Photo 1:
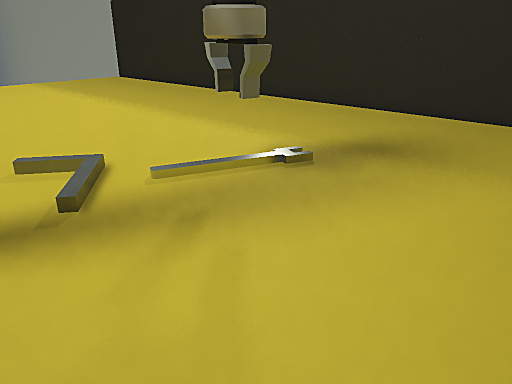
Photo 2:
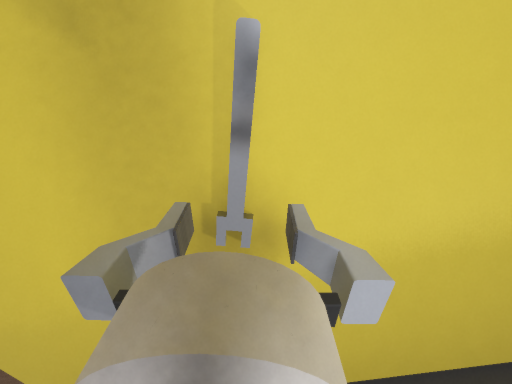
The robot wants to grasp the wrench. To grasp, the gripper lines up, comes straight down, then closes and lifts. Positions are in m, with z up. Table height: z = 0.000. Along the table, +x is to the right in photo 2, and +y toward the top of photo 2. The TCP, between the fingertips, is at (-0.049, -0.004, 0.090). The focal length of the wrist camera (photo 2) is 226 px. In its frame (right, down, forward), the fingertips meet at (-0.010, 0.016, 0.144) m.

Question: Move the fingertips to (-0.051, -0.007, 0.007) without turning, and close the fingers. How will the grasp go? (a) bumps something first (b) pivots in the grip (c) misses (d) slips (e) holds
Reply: e
